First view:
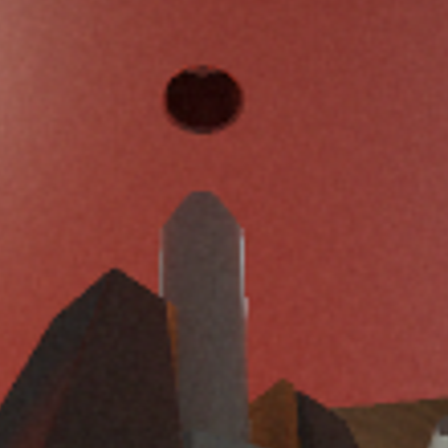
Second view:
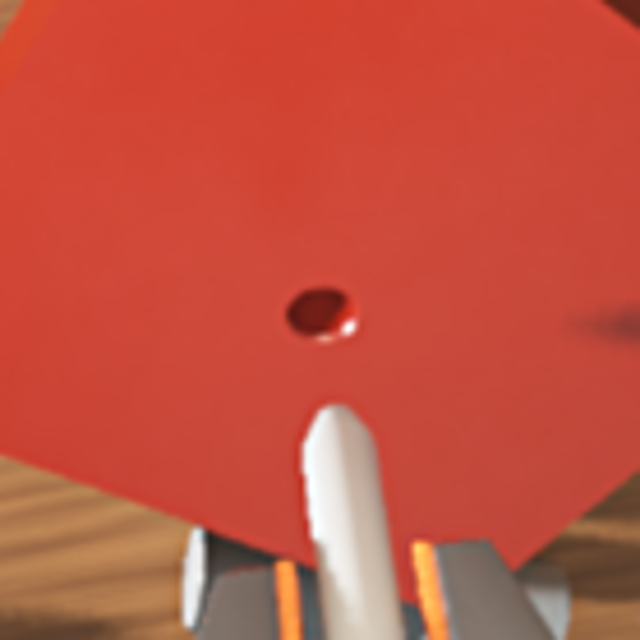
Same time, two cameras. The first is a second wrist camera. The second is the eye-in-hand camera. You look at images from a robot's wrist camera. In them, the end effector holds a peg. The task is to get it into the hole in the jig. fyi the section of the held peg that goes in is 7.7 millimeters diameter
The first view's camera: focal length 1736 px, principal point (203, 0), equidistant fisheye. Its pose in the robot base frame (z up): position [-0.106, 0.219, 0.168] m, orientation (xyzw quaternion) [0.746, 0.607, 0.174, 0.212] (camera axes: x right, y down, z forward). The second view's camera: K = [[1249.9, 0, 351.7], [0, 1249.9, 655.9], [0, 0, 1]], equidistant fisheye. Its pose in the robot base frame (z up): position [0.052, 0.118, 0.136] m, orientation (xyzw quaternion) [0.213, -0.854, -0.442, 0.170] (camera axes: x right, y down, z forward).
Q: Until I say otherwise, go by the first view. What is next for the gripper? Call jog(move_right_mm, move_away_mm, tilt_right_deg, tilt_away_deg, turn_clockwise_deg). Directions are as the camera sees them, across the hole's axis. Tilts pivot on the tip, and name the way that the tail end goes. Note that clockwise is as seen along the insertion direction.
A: jog(0.1, 0.1, 0, 0, 0)
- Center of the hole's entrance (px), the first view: (202, 100)
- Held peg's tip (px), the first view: (201, 206)
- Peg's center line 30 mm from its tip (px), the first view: (202, 437)
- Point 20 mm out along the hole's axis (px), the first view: (202, 223)
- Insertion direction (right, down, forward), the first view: [0.00, -0.53, 0.85]
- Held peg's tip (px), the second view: (336, 418)
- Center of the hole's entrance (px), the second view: (322, 314)
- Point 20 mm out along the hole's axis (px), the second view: (338, 433)
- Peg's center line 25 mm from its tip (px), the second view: (360, 600)
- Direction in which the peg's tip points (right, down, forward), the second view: [-0.10, -0.83, 0.55]
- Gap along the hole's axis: 18 mm
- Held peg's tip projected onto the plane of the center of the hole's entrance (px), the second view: (322, 314)
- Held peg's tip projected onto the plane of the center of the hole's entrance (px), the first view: (201, 99)
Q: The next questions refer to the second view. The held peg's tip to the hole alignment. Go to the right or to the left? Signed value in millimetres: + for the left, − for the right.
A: 0
